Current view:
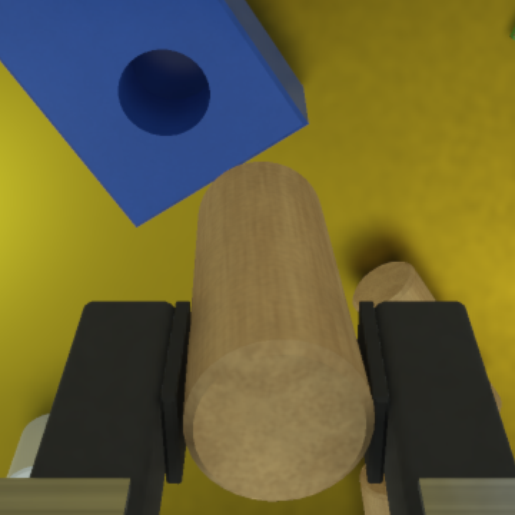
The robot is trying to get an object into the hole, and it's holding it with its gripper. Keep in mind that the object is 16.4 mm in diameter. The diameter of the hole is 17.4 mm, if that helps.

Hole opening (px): (164, 93)
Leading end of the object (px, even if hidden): (260, 217)
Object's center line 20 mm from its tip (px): (266, 288)
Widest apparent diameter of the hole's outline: 93 px
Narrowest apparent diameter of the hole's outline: 85 px
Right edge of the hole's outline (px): (209, 100)
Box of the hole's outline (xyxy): [118, 49, 210, 135]
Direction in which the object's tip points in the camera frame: [-0.05, -0.34, 0.94]
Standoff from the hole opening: 54 mm
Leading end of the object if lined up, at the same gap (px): (125, 231)
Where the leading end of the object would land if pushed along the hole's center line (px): (259, 82)
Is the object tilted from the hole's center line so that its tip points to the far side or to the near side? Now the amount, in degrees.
5° to the far side
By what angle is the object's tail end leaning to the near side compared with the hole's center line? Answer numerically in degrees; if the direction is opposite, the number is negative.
5
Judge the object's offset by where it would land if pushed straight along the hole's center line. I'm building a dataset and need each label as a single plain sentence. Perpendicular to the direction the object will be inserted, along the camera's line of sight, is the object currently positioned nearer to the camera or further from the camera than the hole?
It is positioned nearer to the camera.
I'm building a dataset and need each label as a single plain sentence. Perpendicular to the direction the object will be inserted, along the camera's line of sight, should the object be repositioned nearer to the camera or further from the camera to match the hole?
It should be repositioned further from the camera.
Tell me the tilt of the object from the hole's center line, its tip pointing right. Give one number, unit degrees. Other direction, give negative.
-1
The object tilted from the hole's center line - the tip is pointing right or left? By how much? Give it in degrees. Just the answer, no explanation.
1° left
